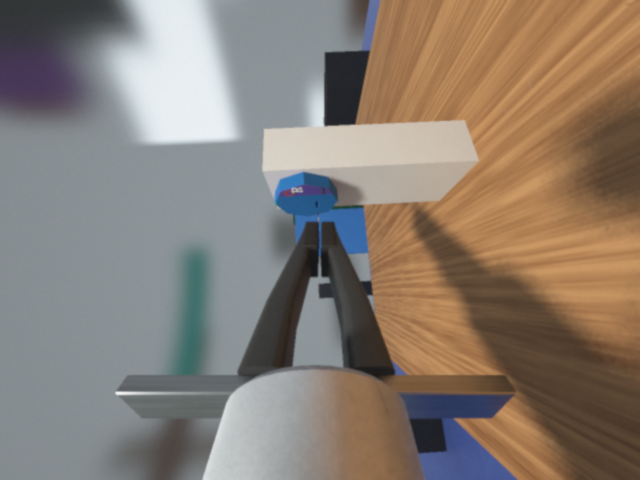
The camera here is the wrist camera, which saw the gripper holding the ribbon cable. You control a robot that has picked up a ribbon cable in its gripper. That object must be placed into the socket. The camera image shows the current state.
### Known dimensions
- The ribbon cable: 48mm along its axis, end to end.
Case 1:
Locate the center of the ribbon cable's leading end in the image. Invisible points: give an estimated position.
[318, 215]

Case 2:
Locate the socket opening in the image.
[317, 204]

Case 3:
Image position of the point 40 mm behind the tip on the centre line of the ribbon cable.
[320, 263]

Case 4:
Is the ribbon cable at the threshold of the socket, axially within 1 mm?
no

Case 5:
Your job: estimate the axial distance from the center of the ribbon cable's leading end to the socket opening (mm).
11.0 mm

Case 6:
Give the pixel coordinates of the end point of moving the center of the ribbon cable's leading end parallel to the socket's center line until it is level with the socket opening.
[317, 202]

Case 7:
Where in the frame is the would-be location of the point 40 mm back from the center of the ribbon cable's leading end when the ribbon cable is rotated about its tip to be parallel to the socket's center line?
[320, 263]

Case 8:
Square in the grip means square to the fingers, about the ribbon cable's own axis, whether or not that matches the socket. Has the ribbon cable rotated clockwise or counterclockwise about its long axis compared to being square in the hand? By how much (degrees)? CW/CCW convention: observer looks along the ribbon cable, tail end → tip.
Can't tell exactly from this view: probably between 22 degrees clockwise and 17 degrees counterclockwise. I'd look again from closer, or from another side.

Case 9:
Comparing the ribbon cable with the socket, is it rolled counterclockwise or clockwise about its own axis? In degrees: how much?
Can't tell exactly from this view: somewhere between 33 degrees clockwise and 6 degrees counterclockwise. A closer look or another angle would help.

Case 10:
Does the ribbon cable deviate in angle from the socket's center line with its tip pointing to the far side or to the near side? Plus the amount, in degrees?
far side, 1 degree

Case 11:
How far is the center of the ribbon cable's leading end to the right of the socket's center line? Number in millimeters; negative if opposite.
+0.3

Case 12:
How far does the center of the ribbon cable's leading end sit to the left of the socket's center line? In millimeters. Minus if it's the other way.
-0.3

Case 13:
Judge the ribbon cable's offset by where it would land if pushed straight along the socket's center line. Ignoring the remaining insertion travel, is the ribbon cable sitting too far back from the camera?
No.

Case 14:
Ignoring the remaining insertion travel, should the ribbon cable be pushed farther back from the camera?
Yes.

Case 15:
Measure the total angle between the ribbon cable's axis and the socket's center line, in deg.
1 degree
